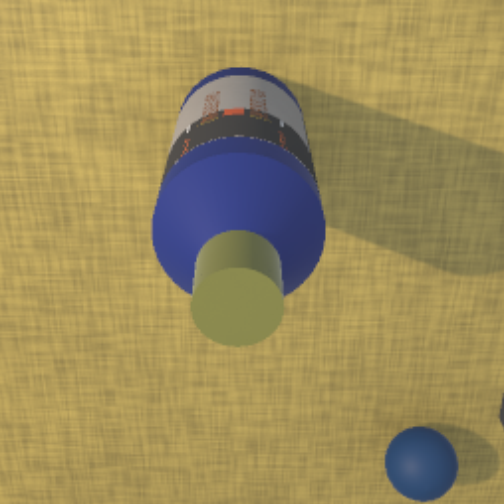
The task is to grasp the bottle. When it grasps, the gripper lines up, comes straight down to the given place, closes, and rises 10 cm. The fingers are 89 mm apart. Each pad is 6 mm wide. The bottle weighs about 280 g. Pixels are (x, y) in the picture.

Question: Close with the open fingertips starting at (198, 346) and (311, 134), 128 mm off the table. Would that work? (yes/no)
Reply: yes
